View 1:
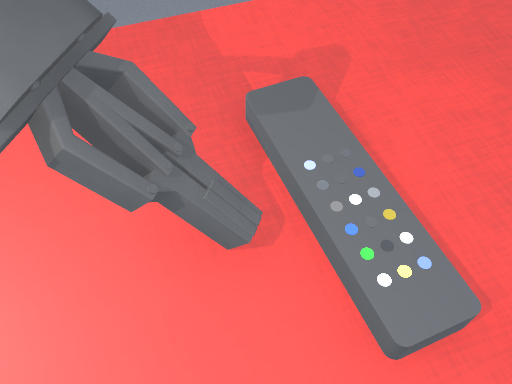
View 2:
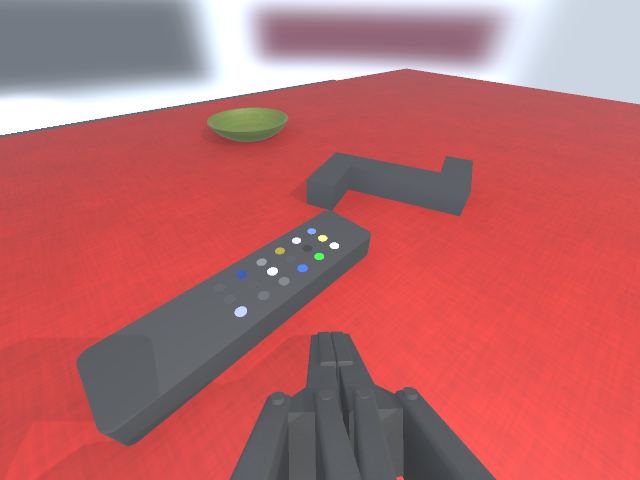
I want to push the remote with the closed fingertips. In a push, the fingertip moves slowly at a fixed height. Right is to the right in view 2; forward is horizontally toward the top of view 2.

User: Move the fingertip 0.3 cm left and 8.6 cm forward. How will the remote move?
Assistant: It slides, and turns counterclockwise by about 20° (seen from above).

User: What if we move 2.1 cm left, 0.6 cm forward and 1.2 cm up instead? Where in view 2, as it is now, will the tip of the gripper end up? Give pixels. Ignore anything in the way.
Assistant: [291, 331]

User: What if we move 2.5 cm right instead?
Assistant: [377, 353]

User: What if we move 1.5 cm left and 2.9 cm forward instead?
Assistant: [305, 307]

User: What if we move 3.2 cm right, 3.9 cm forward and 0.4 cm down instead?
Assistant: [376, 298]
